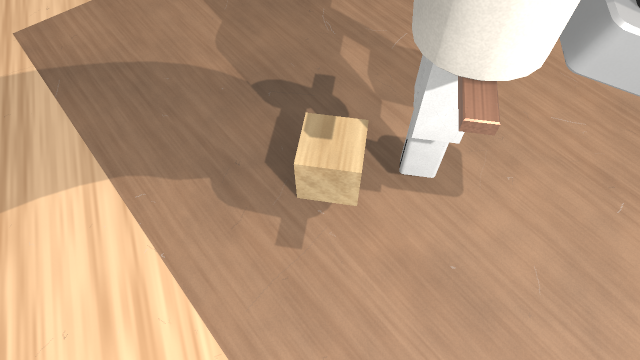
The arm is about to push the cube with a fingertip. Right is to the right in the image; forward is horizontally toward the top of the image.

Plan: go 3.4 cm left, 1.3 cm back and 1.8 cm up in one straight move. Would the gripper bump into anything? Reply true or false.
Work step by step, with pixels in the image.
Path of the gripper's tip: [417, 168] to [363, 169]
Height above the table: 1.1 cm to 2.9 cm
After 2.8 cm, a finger hits the cube at [361, 166].
Answer: true
